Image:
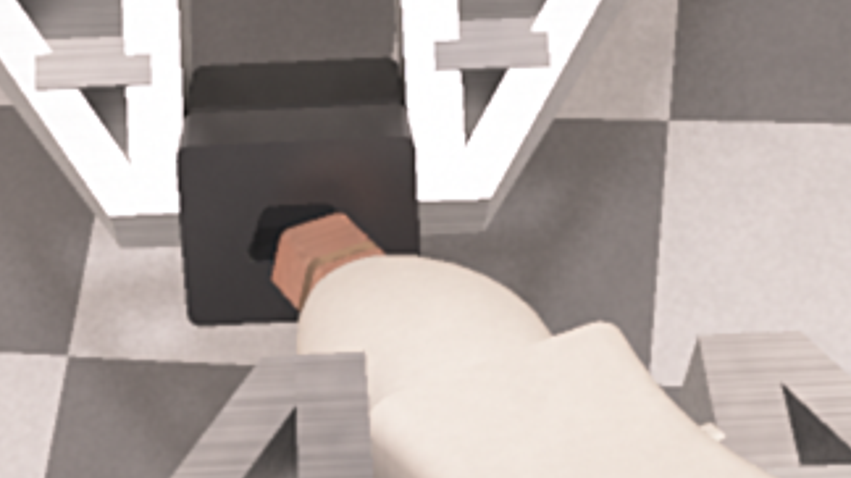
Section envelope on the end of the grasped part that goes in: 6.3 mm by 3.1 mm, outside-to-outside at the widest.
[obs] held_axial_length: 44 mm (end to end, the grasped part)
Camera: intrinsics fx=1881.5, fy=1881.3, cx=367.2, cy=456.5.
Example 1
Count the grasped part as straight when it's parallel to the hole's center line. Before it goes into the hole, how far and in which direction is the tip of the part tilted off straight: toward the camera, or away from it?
6° toward the camera
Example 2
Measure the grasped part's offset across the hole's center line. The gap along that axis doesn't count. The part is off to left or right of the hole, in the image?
Right
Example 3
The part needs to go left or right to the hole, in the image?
Left
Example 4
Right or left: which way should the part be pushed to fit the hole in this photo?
It should be pushed to the left.
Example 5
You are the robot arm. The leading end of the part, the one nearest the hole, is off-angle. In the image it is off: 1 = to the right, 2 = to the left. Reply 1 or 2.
2
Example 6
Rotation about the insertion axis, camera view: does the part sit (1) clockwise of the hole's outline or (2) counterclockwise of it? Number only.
2
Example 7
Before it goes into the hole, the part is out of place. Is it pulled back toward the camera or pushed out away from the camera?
Pulled back
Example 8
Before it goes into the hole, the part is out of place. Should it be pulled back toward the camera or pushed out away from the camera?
Pushed out
